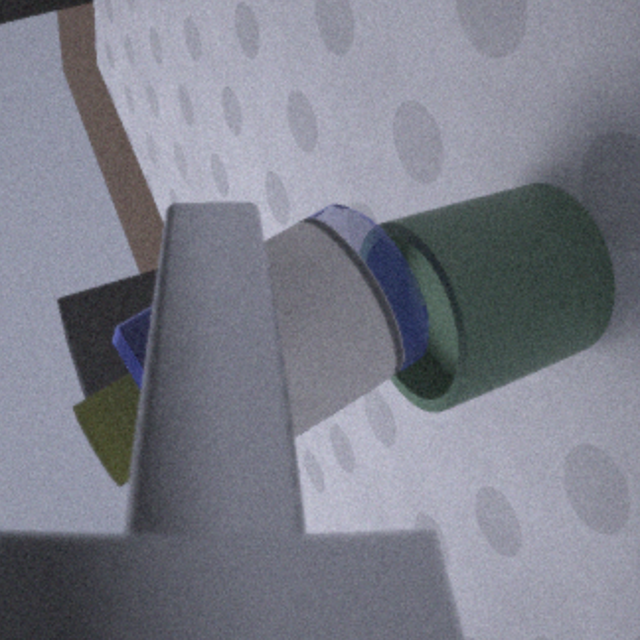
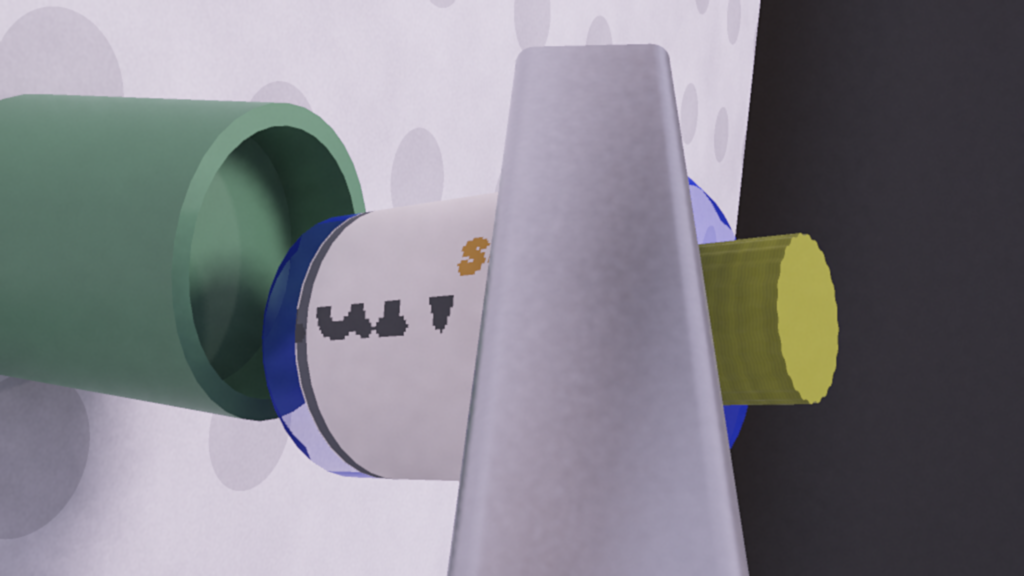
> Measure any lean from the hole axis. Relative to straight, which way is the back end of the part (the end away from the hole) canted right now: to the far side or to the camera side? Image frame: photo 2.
Camera side

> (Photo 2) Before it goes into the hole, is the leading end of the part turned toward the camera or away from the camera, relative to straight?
away

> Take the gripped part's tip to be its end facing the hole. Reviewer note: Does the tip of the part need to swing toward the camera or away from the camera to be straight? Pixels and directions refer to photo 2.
The tip needs to swing 11° toward the camera.

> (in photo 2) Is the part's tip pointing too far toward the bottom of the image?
Yes

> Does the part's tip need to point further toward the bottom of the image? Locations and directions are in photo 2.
No

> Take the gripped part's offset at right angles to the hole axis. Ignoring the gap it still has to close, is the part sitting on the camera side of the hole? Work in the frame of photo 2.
No

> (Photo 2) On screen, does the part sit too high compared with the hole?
No

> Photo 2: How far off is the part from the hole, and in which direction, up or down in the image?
9.5 mm down

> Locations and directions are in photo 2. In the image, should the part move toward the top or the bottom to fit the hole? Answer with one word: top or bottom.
top
